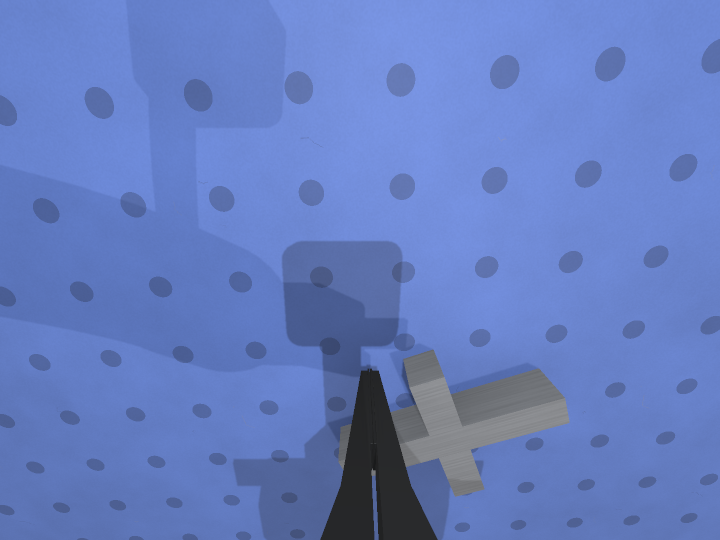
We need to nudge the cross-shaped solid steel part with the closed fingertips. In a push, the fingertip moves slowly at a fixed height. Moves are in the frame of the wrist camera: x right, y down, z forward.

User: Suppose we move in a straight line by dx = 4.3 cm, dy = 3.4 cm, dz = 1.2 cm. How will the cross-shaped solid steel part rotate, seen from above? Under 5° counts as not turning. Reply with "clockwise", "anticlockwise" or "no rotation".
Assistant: anticlockwise

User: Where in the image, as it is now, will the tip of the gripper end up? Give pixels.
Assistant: (454, 436)

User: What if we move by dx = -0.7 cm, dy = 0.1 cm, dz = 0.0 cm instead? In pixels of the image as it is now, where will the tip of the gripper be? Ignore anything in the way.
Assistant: (353, 381)

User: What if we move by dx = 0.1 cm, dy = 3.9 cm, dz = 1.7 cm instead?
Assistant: (370, 442)
